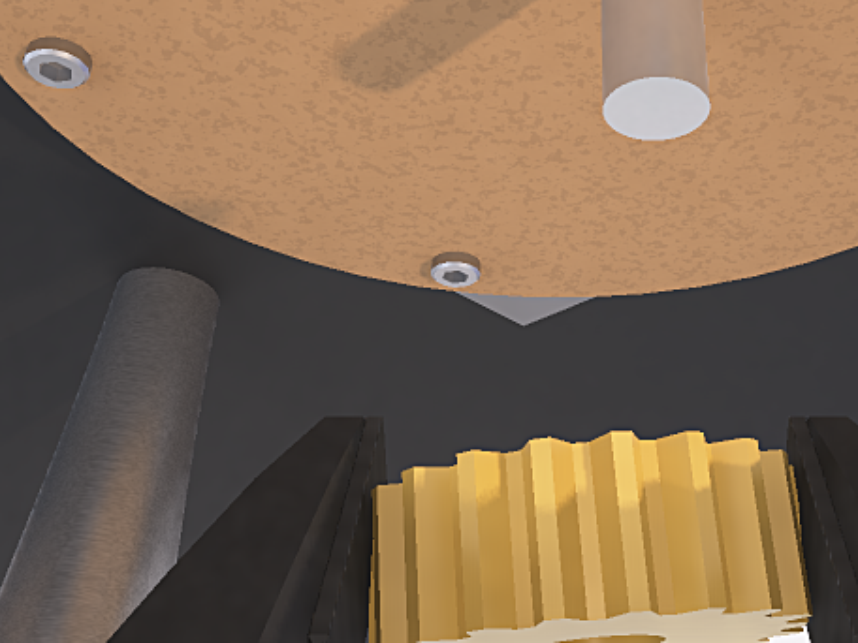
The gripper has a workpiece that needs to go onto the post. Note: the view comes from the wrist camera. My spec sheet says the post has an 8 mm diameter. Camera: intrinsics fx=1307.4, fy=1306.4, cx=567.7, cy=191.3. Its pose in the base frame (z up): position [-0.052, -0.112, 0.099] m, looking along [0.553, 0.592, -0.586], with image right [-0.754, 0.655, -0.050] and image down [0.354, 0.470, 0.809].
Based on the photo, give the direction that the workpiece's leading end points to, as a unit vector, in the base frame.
[-0.01, -0.22, -0.97]

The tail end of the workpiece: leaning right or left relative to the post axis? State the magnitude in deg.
Right, 5 deg

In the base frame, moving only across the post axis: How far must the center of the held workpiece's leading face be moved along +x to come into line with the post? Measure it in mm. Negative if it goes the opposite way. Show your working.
Move right ≈ 5.7 mm, along [-0.78, 0.62, -0.05]
Move farther from the camera ≈ 2.8 mm, along [0.62, 0.78, -0.06]
x: 5.7 × -0.78 + 2.8 × 0.62 = -2.7 mm
Final answer: -2.7

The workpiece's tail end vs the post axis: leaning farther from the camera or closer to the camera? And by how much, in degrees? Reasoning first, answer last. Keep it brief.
If it were straight, the workpiece would be seen about 70° from end-on
It's seen about 77° from end-on
Its tail end leans 77 - 70 = 7° farther from the camera, so its leading end points closer to the camera
Final answer: Farther, 7 deg

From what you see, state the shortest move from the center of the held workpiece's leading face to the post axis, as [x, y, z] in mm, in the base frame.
[-2.7, 5.7, -0.4]

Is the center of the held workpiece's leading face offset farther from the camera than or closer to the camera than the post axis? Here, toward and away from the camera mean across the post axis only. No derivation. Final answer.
Closer

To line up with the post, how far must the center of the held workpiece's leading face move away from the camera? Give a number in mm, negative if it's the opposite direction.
2.8

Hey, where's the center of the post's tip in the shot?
(656, 109)

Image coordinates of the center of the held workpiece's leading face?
(580, 489)

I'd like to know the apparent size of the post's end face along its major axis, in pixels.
107 px

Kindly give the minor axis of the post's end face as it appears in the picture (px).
63 px

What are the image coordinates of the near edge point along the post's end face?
(656, 77)

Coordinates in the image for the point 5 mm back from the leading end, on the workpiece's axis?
(588, 574)

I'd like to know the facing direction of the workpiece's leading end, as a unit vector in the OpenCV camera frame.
[-0.09, -0.90, 0.43]

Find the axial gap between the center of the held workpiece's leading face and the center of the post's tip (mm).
30.2 mm

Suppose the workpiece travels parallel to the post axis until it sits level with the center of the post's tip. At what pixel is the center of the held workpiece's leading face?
(578, 89)

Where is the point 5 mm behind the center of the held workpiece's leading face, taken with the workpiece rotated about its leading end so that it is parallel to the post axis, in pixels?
(580, 572)

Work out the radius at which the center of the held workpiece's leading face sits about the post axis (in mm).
6.3 mm
